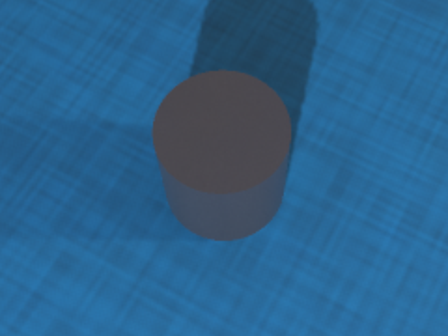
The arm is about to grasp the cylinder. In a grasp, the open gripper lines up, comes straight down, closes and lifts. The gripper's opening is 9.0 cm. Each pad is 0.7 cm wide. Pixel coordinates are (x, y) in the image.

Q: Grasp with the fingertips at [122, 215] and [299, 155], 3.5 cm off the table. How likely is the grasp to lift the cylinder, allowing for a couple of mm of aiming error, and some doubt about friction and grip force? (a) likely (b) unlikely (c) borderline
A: a
